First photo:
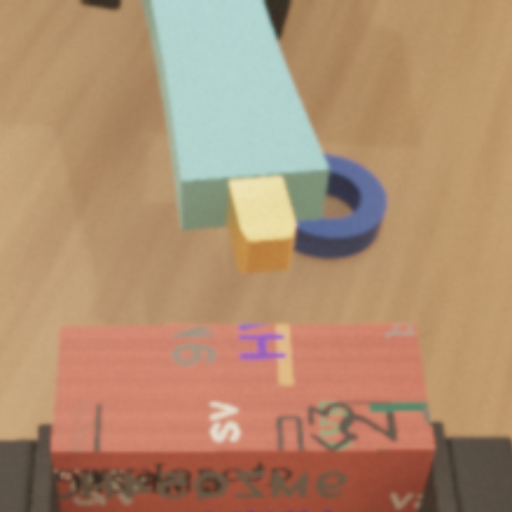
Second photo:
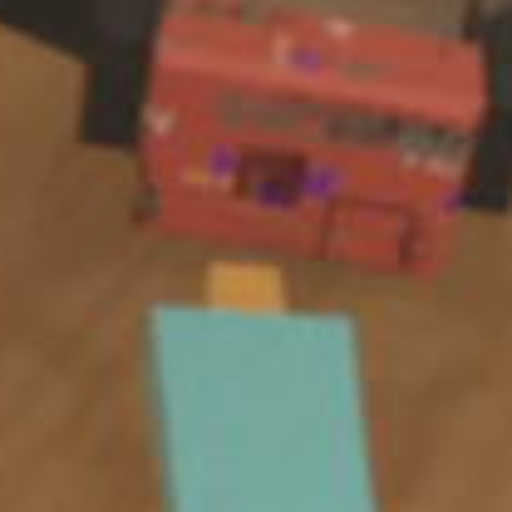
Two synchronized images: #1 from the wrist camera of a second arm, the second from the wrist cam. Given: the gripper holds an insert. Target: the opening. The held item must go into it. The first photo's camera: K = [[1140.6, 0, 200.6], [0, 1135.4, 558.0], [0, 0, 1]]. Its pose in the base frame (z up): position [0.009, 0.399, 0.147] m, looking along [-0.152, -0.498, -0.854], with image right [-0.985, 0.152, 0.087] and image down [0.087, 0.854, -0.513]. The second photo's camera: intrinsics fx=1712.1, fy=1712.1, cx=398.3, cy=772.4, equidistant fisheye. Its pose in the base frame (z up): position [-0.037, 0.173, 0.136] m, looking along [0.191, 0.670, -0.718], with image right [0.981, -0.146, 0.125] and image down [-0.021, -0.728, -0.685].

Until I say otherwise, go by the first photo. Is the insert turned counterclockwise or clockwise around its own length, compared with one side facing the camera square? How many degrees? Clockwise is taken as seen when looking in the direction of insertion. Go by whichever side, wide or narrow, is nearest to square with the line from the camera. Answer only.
counterclockwise, 16 degrees

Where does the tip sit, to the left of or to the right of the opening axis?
right

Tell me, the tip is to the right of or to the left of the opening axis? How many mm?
right, 1 mm

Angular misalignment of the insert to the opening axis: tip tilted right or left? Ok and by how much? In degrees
right, 8 degrees
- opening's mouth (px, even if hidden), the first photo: (264, 399)
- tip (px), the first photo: (268, 255)
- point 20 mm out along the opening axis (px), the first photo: (256, 261)
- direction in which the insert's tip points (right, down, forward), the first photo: [0.15, 0.83, -0.54]
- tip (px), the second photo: (239, 287)
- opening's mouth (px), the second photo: (268, 179)
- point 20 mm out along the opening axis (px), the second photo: (255, 281)
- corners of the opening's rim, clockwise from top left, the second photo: (240, 144), (308, 155), (296, 214), (229, 203)
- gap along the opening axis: 21 mm
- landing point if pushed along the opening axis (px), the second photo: (255, 178)
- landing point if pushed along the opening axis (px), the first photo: (277, 400)

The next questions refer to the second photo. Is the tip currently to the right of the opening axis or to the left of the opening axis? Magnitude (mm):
left, 1 mm
